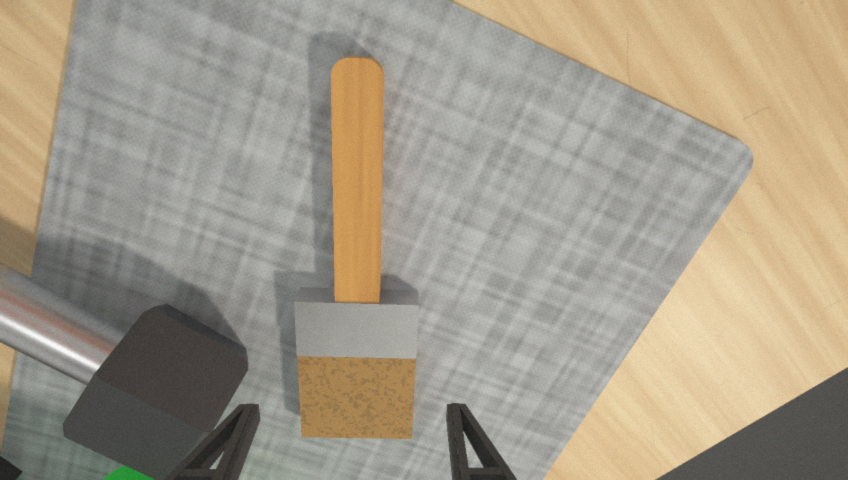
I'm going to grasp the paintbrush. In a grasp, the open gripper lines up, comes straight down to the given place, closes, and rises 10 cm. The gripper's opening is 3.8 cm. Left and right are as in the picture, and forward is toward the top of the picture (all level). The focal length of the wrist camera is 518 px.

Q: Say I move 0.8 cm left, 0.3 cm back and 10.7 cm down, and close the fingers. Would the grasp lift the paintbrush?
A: Yes
